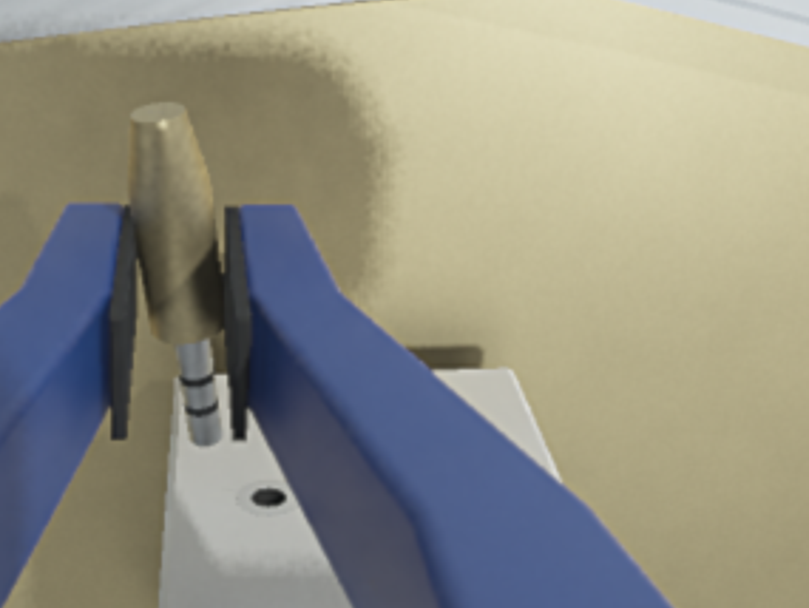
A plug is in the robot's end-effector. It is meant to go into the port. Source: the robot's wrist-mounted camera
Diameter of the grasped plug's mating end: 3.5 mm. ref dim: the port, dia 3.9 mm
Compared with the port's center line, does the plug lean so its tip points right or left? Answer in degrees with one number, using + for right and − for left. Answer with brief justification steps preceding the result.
Tip at [206, 440]
30 mm back along its center line: [166, 172]
If it were straight, that would be at [201, 162]
The difference has a component of 34.3 px left
At about 10.86 px/mm, that's 34.3 / 10.86 = 3.2 mm
Its tail end leans asin(3.2 / 30) = 6° that way, so its tip points right
So: 6

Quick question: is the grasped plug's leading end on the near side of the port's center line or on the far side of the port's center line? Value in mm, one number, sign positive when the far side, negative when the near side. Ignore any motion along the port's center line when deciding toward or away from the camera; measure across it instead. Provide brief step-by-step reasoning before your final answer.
Tip at [206, 440], port at [268, 497]
Gap along the axis ≈ 8.6 mm
Pushed straight in, it lands at [207, 509]
Its miss has a component of 10.8 px to the near side
Scale that way ≈ 5.29 px/mm
Offset = 10.8 / 5.29 = 2.0 mm
So: -2.0

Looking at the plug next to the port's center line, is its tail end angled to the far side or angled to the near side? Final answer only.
Near side

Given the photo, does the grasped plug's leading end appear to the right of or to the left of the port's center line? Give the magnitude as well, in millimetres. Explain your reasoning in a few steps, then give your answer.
Tip at [206, 440], port at [268, 497]
Gap along the axis ≈ 8.6 mm
Pushed straight in, it lands at [207, 509]
Its miss has a component of 60.7 px left
Scale that way ≈ 9.41 px/mm
Offset = 60.7 / 9.41 = 6.5 mm
So: Left, 6.5 mm

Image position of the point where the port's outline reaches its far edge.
[268, 487]

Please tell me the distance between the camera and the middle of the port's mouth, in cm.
13.3 cm

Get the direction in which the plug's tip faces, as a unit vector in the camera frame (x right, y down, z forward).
[0.12, 0.92, 0.36]
